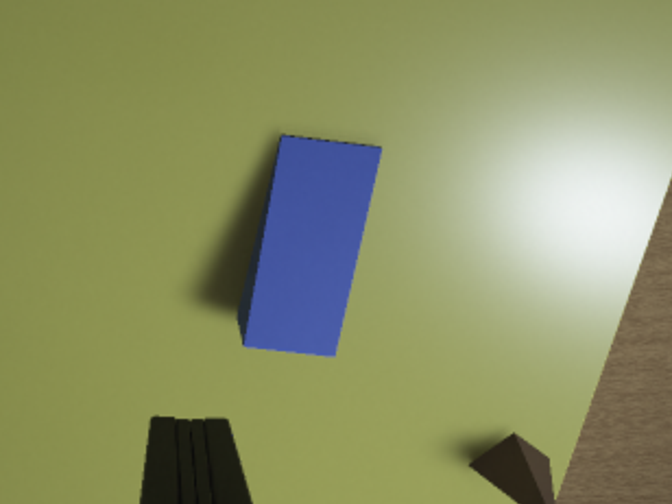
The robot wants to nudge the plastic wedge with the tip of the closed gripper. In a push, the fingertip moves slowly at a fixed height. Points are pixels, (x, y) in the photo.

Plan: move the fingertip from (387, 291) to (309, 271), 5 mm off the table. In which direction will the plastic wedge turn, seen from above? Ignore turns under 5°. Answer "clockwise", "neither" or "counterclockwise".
neither
